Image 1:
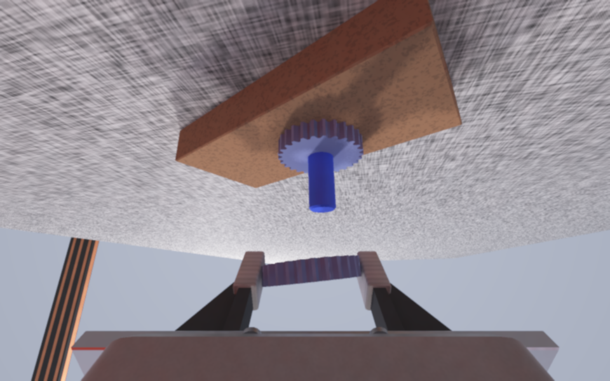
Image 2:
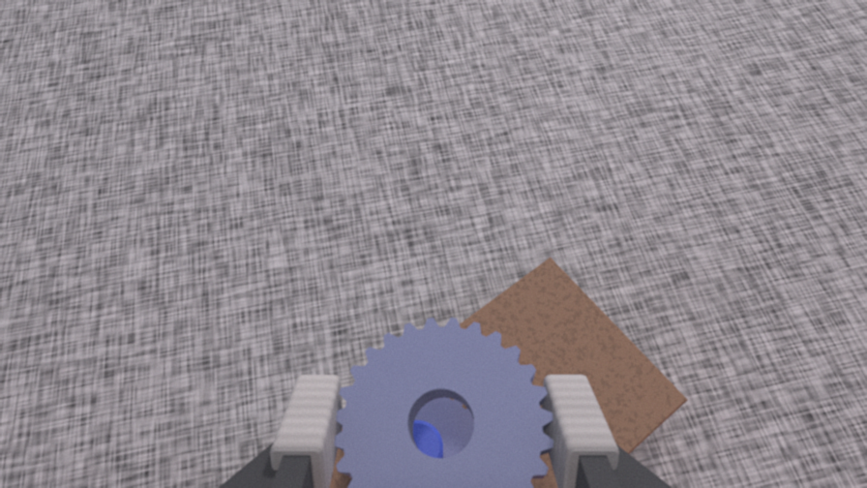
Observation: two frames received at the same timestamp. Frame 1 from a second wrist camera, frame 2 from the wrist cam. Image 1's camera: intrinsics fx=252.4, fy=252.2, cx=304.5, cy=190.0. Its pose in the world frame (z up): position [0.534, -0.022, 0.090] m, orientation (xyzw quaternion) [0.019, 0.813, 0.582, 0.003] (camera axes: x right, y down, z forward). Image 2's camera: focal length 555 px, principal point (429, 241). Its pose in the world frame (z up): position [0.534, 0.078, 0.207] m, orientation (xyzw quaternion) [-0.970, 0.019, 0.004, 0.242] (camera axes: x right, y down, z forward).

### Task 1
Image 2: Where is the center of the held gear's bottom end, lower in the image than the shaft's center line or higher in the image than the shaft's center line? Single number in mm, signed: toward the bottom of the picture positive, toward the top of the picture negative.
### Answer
-0.2
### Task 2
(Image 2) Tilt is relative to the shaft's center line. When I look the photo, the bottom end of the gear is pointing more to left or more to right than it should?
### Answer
right
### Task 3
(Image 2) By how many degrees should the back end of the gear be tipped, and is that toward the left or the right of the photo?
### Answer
4.9°, toward the right.
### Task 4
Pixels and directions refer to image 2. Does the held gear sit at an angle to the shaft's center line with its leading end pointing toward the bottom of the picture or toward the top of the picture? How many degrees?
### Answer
0.4° up
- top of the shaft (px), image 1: (322, 209)
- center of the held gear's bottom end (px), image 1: (310, 261)
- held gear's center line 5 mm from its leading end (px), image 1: (311, 272)
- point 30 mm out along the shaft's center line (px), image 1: (325, 274)
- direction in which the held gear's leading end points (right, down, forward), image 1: [-0.10, -0.94, 0.33]
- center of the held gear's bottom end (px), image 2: (444, 429)
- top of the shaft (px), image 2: (417, 446)
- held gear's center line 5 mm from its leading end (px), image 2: (442, 425)
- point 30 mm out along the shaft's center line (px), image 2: (411, 425)
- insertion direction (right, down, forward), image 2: [0.02, 0.47, 0.88]
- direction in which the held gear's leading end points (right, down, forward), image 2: [0.10, 0.46, 0.88]
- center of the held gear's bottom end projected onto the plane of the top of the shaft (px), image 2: (443, 445)
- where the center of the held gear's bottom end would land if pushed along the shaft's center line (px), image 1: (308, 210)
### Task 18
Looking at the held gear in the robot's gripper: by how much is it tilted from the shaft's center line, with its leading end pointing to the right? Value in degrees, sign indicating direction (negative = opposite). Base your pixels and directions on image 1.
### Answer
-4.9
